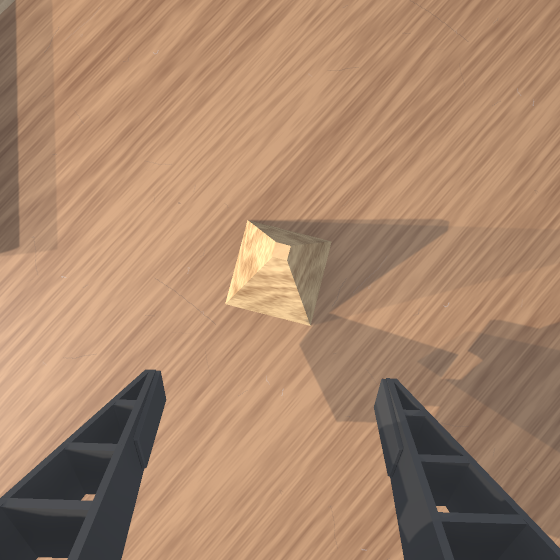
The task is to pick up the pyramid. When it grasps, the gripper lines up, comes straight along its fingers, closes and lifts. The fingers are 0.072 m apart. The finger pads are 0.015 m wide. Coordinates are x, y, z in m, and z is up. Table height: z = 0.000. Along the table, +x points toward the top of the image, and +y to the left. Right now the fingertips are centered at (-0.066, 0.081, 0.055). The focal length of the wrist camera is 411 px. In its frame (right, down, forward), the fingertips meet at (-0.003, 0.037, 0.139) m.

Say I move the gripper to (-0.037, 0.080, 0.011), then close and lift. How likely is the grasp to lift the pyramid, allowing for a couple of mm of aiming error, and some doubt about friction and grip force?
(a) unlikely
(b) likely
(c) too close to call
c

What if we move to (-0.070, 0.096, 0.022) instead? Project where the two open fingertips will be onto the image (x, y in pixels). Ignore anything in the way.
(150, 380) and (323, 387)

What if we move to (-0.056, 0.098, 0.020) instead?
(146, 346) and (315, 352)

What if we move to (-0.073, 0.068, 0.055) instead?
(203, 407) and (417, 414)

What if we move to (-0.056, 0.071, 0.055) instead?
(194, 355) and (405, 362)
